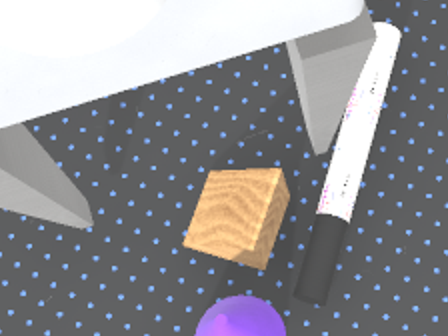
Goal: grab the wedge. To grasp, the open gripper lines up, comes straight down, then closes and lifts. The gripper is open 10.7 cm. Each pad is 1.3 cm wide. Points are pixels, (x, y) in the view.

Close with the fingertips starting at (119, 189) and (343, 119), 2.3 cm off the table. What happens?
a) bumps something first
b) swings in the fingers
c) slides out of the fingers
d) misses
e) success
d
